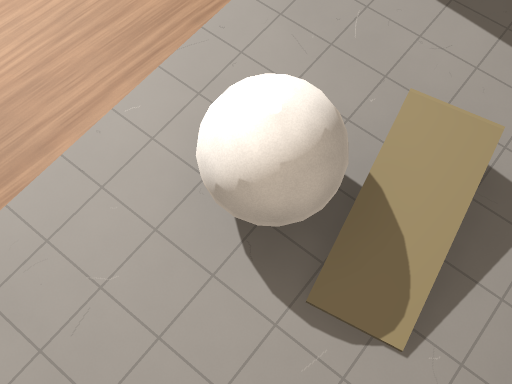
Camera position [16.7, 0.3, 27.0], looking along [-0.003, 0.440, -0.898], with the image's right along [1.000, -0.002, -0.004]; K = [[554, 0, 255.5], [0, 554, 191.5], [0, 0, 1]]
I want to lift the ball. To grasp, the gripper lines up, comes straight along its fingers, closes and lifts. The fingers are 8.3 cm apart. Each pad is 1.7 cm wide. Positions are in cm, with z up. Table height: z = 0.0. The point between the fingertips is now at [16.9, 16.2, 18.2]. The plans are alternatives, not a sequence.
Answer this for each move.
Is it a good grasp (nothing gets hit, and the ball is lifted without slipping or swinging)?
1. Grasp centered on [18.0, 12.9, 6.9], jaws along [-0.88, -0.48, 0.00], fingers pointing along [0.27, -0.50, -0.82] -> No.
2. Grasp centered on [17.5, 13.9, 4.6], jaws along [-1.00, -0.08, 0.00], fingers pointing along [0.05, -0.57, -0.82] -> Yes.
